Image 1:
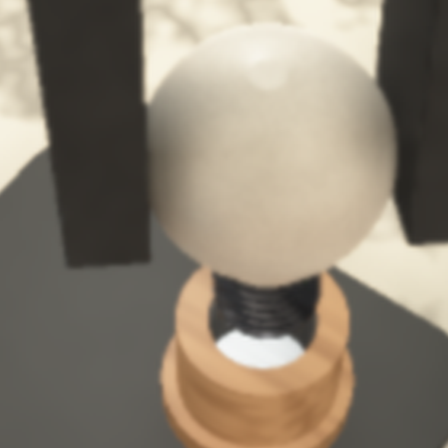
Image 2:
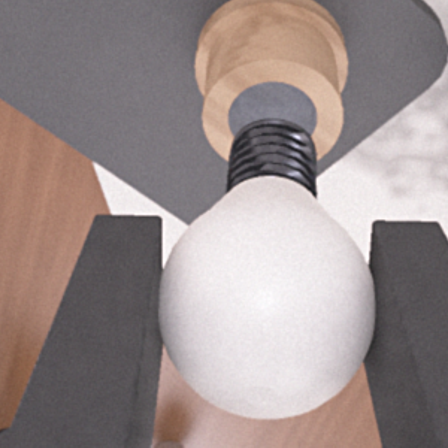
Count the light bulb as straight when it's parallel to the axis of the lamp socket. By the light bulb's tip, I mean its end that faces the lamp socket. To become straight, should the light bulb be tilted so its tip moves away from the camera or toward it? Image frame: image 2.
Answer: It should be tilted so its tip moves away from the camera.

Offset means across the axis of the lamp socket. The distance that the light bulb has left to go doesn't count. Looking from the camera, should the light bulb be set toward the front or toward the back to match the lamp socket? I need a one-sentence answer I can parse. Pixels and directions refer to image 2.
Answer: It should be set toward the front.

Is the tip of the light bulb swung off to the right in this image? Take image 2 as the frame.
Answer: Yes.

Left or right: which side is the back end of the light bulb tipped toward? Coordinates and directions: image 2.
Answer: Left
